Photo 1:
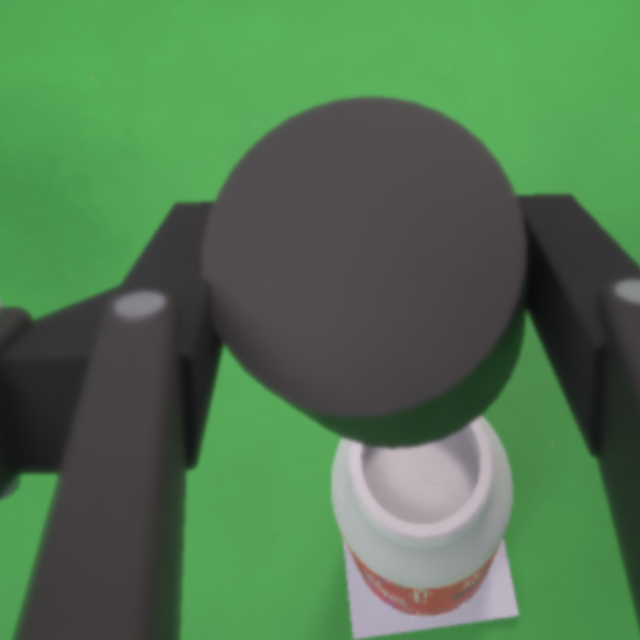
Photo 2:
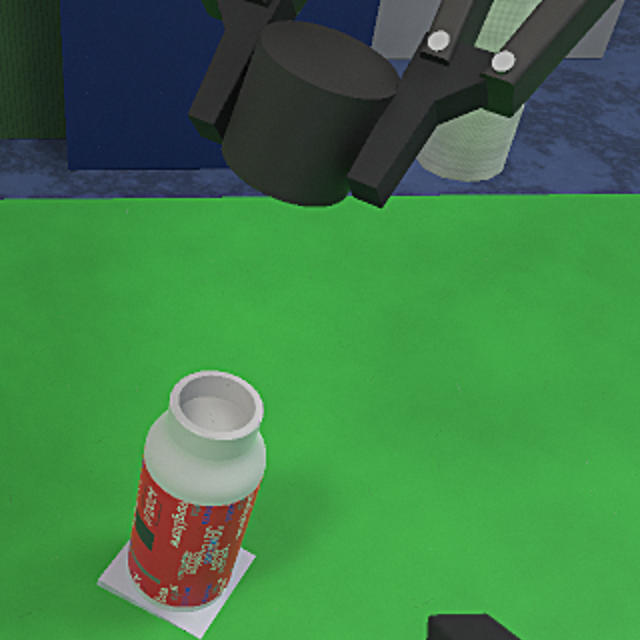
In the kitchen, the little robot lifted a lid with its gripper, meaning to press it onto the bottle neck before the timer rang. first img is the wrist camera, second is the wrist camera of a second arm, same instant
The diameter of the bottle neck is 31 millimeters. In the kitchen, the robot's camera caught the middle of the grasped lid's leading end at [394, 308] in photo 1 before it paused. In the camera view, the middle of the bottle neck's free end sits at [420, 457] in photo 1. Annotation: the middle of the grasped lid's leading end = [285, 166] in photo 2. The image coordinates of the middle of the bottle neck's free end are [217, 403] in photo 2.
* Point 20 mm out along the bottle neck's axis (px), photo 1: [419, 433]
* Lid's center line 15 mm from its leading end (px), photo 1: [377, 277]
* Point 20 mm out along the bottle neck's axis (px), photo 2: [227, 358]
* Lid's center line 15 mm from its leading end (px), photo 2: [308, 111]
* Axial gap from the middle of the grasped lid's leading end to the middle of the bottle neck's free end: 87.9 mm
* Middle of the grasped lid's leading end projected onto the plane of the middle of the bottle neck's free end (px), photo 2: [226, 406]
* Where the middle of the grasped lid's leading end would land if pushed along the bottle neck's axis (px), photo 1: [406, 462]

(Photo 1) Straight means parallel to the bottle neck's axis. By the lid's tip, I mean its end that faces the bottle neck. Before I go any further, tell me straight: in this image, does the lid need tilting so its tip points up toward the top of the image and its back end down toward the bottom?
No

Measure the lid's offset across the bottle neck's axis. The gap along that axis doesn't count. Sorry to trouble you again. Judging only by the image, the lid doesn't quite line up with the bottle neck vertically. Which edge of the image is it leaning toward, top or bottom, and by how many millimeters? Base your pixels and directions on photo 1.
Bottom, 1.0 mm

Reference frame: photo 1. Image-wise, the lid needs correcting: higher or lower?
Higher

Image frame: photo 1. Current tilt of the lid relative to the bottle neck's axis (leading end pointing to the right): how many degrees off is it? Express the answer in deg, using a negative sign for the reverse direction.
6

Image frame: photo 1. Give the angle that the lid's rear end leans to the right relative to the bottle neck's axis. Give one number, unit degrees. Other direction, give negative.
-6
